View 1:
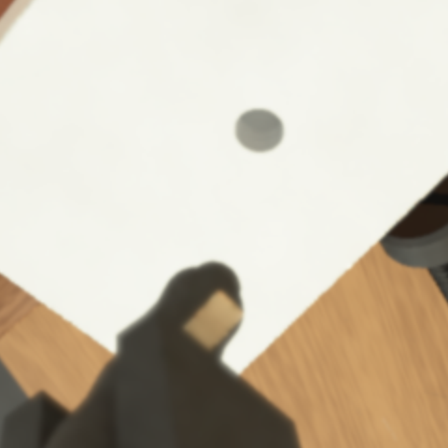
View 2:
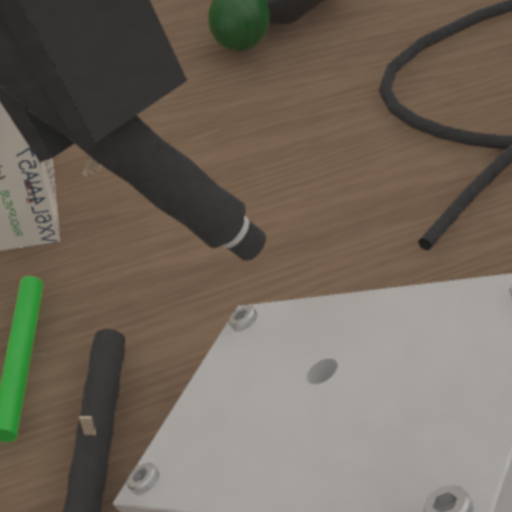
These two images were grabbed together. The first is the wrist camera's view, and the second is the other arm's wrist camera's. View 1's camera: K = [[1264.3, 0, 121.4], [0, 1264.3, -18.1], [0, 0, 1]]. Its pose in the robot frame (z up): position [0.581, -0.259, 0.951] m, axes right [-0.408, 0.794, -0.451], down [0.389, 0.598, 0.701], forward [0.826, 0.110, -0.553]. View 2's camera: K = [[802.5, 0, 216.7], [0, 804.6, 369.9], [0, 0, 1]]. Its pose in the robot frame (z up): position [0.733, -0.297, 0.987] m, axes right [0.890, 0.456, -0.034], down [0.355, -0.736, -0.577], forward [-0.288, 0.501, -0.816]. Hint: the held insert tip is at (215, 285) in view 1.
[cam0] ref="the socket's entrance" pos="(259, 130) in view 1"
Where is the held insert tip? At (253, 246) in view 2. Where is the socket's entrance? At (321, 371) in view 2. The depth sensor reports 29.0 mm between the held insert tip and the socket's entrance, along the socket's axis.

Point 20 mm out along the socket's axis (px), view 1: (251, 217)
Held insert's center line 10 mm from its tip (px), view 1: (193, 321)
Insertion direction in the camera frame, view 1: [0.14, -0.36, 0.92]
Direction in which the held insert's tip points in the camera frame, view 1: [0.28, -0.11, 0.95]
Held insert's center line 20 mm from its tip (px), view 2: (156, 170)
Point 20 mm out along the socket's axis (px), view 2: (265, 288)
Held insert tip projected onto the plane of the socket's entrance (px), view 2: (339, 374)
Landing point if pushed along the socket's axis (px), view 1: (233, 148)
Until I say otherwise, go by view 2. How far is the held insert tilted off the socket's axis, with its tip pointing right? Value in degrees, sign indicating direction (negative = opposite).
16
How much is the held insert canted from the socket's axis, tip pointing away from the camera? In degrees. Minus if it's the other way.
6
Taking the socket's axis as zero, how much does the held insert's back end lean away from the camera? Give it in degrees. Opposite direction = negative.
-6
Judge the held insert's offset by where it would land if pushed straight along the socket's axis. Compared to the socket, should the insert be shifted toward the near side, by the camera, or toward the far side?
Toward the far side, 3.5 mm.
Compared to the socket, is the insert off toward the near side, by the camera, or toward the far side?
Toward the near side, 3.5 mm.
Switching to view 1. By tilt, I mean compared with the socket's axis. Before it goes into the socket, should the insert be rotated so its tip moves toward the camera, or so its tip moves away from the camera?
It should be rotated so its tip moves toward the camera.
